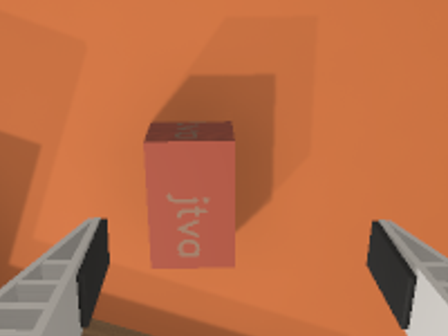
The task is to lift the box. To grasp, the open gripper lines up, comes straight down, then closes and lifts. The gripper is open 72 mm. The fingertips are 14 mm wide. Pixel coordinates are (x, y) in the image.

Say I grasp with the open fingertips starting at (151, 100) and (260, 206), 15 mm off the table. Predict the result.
It slips out as the fingers close.
